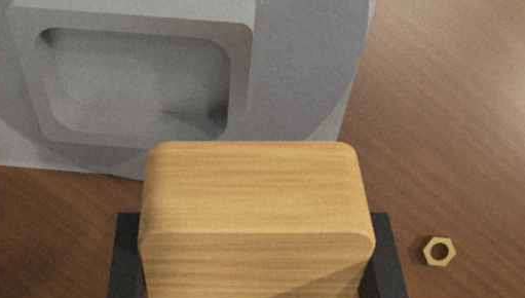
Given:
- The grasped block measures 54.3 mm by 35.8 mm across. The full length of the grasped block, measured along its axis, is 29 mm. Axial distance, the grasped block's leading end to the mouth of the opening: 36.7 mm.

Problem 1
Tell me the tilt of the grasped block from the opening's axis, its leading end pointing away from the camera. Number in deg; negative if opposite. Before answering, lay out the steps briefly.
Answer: Leading end at (248, 188)
20 mm back along its center line: (251, 246)
If it were straight, that would be at (244, 247)
The difference has a component of 1.9 px towards the camera
At about 2.33 px/mm, that's 1.9 / 2.33 = 0.8 mm
Its rear end leans asin(0.8 / 20) = 2° that way, so its leading end points away from the camera
Answer: 2
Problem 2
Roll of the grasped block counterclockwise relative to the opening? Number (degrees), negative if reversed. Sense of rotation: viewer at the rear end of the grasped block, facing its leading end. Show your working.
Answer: Across its leading end, its midline runs from (152, 188) to (344, 188)
Matched to the opening, that would run from (152, 186) to (344, 190)
So it's rolled about 1° counterclockwise
Answer: 1
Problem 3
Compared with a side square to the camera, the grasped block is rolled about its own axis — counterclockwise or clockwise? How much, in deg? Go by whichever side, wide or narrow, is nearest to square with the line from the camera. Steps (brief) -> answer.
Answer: Across its leading end, its midline runs from (152, 188) to (344, 188)
Square to the camera, that would run from (153, 194) to (346, 182)
So it's rolled about 5° clockwise
Answer: 5° clockwise
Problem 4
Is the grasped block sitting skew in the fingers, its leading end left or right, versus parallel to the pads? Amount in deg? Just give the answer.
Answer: 0°
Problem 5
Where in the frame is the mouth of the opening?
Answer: (135, 89)
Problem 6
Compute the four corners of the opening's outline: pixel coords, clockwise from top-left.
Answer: (27, 24), (232, 40), (226, 143), (56, 129)
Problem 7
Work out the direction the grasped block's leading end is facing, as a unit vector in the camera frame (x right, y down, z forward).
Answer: [0.00, -0.80, 0.60]
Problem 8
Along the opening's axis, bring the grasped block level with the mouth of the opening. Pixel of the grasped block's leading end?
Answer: (254, 99)
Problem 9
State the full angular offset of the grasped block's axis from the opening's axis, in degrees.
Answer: 5
